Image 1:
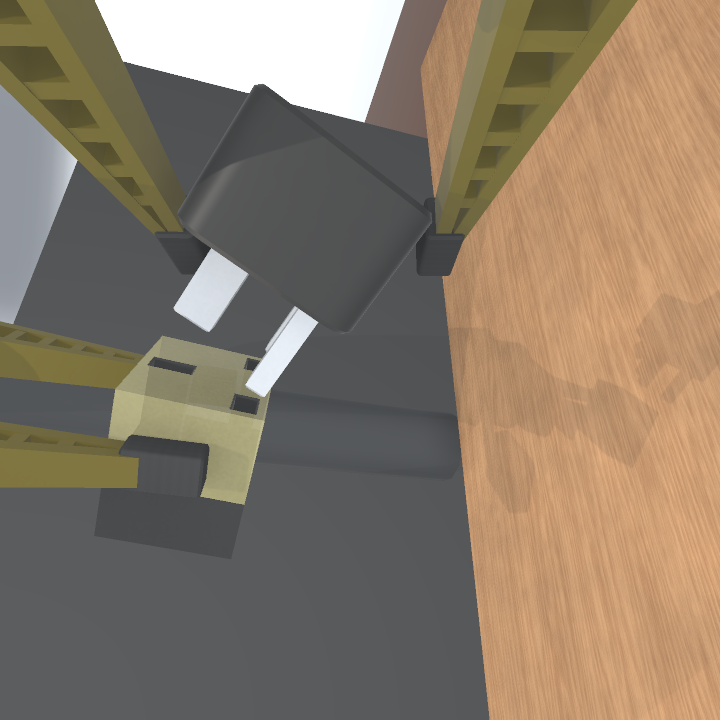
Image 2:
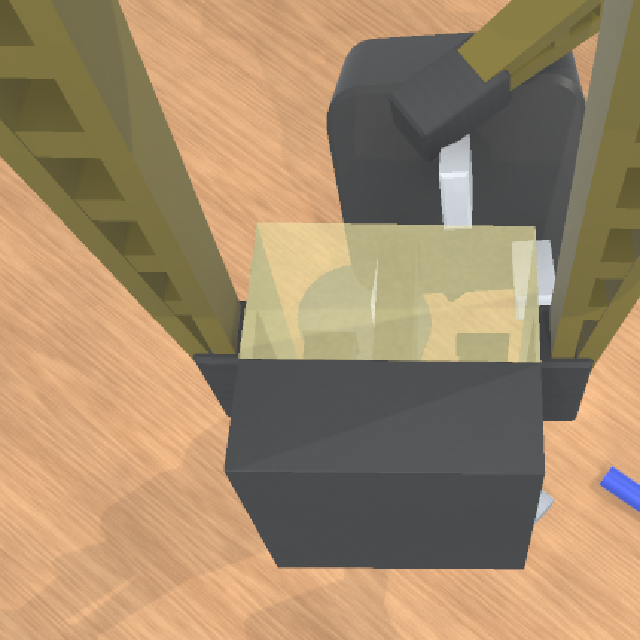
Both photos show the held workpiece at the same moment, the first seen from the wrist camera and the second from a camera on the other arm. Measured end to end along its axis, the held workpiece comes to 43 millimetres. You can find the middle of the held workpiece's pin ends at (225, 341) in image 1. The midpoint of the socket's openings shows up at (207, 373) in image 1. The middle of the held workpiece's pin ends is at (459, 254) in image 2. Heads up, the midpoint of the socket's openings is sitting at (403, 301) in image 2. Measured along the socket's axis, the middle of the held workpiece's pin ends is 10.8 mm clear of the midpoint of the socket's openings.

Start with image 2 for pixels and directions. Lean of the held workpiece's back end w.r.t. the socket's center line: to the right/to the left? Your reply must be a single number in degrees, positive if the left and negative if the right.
-1.3

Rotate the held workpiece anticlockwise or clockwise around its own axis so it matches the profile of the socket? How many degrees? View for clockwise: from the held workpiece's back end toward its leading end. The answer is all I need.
Anticlockwise, 4.6°

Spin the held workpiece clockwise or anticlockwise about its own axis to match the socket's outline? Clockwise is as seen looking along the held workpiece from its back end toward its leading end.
Anticlockwise

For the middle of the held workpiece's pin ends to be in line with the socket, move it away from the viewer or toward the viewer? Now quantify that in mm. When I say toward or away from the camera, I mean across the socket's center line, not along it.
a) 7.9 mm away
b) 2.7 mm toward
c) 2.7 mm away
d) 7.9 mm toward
b

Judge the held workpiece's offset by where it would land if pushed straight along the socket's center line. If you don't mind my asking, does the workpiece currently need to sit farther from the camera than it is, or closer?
closer

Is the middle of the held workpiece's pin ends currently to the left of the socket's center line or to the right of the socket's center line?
Right

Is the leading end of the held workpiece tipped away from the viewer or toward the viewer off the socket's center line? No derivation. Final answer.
Toward
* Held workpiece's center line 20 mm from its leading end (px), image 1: (281, 258)
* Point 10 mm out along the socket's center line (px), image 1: (216, 330)
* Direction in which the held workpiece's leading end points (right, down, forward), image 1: [-0.59, 0.77, 0.24]
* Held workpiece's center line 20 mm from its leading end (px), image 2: (461, 193)
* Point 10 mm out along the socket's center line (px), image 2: (405, 243)
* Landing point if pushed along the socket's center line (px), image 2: (459, 315)
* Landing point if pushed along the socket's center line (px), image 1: (215, 390)
